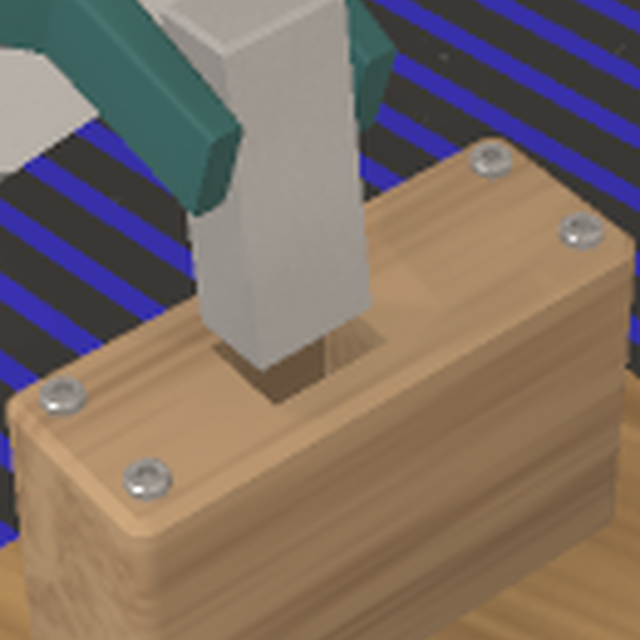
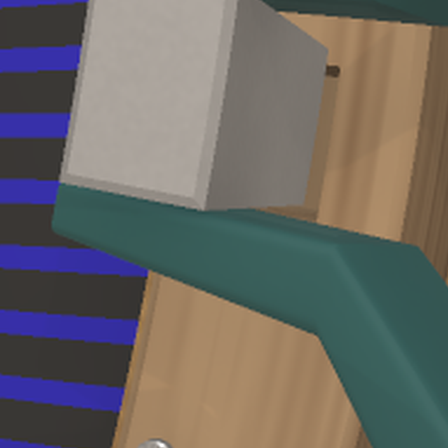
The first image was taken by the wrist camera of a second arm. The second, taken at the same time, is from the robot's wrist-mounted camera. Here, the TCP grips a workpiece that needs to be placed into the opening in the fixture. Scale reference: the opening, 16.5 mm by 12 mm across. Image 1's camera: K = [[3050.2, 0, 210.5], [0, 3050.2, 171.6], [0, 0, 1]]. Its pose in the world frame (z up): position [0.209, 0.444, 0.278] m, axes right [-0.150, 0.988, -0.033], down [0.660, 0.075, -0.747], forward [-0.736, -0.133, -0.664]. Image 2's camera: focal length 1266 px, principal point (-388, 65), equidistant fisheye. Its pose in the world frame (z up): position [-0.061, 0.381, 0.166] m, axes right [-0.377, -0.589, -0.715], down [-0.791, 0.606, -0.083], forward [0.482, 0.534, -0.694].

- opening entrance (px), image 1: (299, 344)
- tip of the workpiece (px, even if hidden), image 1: (287, 319)
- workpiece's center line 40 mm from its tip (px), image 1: (255, 33)
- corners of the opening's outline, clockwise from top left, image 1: (210, 347), (323, 284), (388, 341), (274, 406)
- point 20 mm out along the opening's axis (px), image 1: (297, 215)
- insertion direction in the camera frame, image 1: [0.03, 0.75, 0.66]
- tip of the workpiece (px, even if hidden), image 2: (266, 118)
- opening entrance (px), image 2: (276, 137)
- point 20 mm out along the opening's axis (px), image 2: (219, 129)
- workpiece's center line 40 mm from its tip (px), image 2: (163, 90)
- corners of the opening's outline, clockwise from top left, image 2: (236, 53), (340, 66), (316, 224), (213, 205)
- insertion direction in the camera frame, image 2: [0.72, 0.08, 0.69]
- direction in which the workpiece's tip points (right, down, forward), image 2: [0.65, 0.09, 0.75]
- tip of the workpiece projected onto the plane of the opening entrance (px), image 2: (279, 120)
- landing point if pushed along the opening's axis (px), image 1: (287, 351)

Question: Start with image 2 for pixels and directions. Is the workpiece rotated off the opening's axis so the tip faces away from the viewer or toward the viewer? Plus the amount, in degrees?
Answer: away, 5°

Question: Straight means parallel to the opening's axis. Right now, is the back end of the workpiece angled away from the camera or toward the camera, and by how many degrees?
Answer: Toward the camera, 5 degrees

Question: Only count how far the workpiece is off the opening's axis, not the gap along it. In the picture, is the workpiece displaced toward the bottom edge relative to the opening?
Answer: No

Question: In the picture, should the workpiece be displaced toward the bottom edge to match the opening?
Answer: Yes

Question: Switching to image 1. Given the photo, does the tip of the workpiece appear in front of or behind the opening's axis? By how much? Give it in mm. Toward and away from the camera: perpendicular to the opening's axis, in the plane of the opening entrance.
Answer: in front, 1.1 mm

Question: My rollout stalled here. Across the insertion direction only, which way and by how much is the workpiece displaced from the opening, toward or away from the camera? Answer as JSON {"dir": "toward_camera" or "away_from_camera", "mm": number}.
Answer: {"dir": "toward_camera", "mm": 1.1}
